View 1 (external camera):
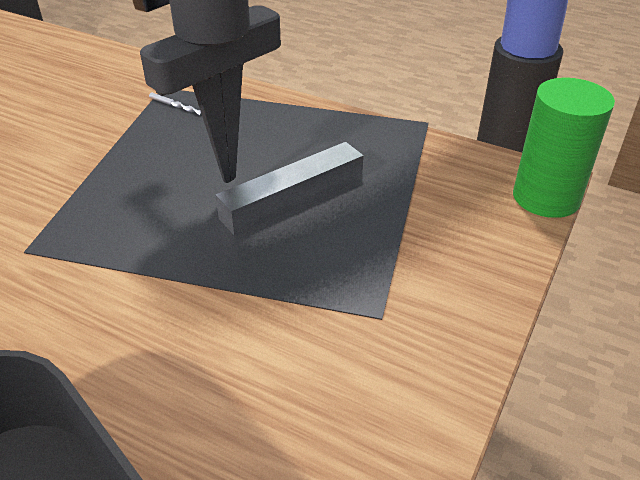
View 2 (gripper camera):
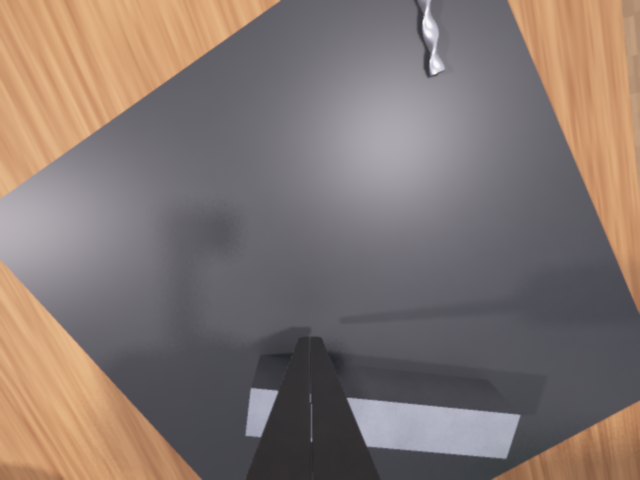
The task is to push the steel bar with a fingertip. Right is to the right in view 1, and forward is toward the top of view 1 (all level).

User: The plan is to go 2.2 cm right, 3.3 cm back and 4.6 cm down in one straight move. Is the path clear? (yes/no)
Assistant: no
